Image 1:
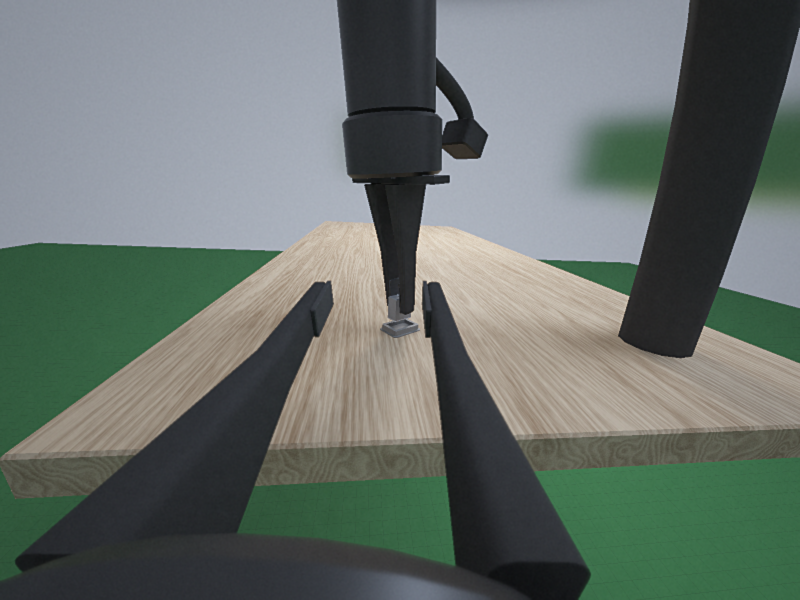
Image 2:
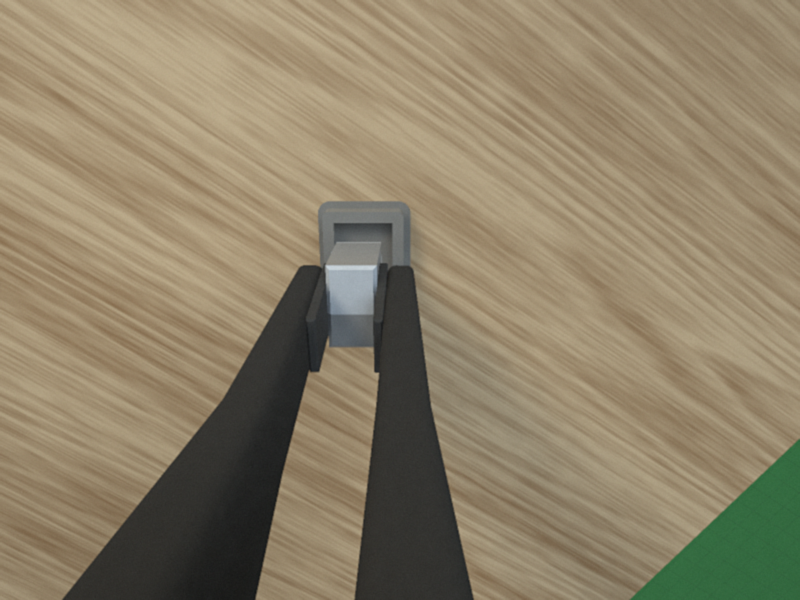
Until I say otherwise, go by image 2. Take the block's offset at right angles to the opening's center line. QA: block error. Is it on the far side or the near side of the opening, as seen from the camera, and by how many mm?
Far side, 1.7 mm
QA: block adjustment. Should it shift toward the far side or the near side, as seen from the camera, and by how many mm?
Near side, 1.7 mm
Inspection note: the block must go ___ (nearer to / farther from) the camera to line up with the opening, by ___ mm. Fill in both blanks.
Nearer to, 1.7 mm
